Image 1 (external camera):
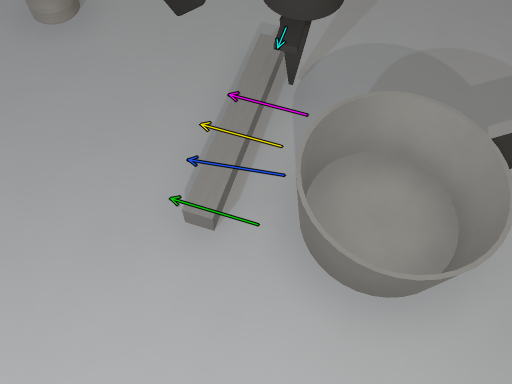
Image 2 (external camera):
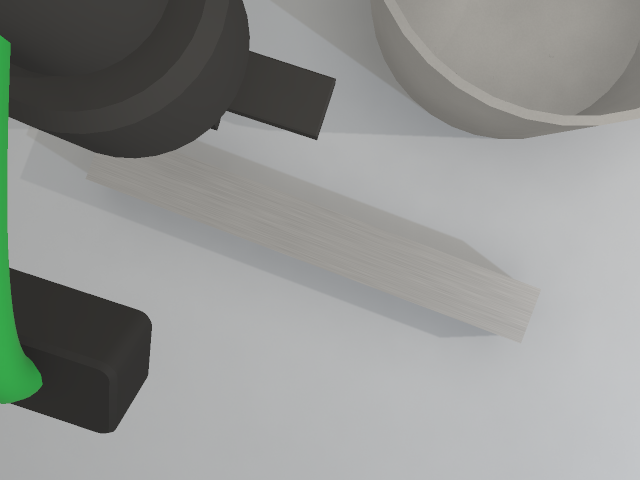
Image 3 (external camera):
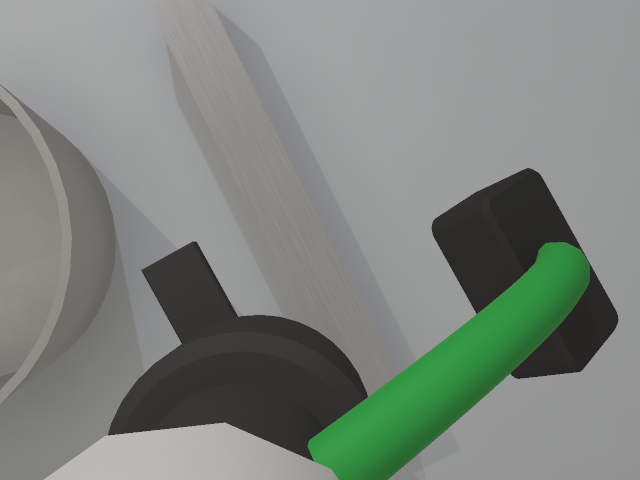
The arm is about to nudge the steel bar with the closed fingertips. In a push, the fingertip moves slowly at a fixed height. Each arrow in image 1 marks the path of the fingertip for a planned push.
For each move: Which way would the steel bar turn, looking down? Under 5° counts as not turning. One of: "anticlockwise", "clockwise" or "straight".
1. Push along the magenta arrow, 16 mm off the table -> anticlockwise
